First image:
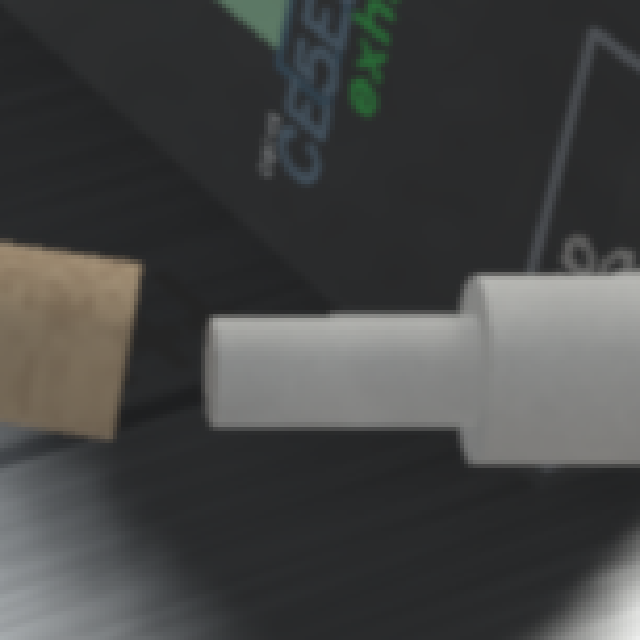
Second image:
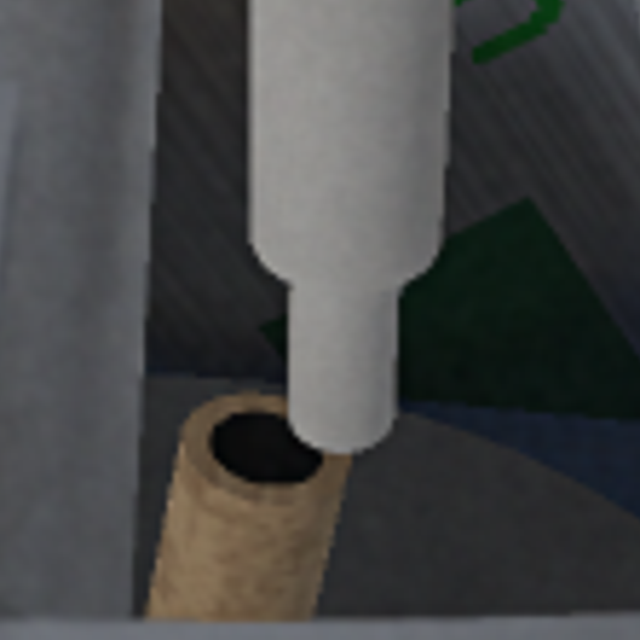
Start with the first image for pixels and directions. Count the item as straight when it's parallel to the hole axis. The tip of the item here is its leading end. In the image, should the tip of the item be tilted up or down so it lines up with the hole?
up
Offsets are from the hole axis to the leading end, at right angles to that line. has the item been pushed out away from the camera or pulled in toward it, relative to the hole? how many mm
pulled in toward the camera, 4.9 mm
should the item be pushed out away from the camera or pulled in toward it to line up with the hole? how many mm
pushed out away from the camera, 4.9 mm
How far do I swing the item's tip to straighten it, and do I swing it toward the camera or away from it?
5°, away from the camera
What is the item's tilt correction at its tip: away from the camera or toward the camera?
The tip needs 5° away from the camera.
